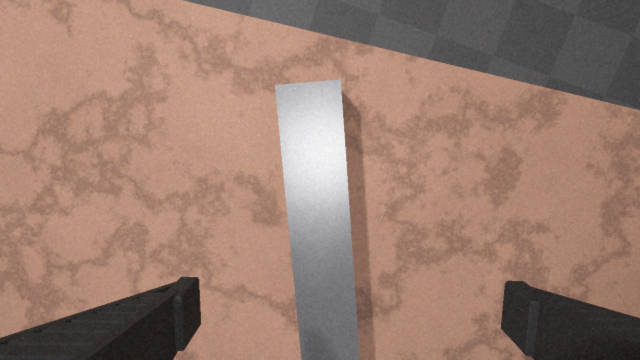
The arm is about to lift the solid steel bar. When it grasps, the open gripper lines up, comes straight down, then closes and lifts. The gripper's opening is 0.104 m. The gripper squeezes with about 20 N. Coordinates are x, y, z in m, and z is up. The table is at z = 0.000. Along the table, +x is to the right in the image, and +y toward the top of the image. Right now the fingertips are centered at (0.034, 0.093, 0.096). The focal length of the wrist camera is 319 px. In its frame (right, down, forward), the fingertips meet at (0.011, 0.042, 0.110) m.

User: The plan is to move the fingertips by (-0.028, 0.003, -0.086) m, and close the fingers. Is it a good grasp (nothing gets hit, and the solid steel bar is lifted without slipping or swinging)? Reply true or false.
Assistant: true

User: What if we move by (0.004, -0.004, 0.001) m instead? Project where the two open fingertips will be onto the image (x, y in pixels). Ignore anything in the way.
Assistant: (210, 314) and (513, 318)

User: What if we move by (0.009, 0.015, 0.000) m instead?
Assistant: (225, 259) and (532, 262)

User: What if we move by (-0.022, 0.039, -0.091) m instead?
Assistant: (217, 165) and (387, 167)
